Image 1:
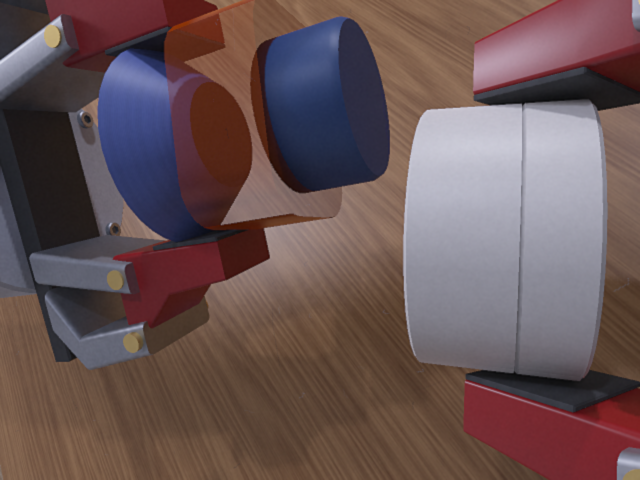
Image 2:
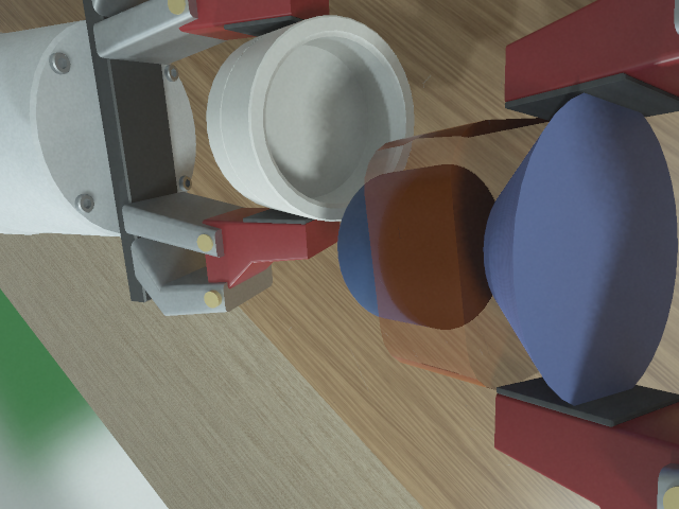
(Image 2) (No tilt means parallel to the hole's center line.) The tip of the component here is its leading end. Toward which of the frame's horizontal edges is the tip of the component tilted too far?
Toward the bottom edge
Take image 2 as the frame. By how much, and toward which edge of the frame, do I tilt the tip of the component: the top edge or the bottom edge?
9° toward the top edge
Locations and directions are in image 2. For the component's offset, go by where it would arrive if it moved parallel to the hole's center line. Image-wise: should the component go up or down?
Up
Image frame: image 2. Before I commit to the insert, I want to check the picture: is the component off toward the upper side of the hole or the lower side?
It's off toward the lower side in the picture.
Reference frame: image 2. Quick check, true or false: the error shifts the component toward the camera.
False
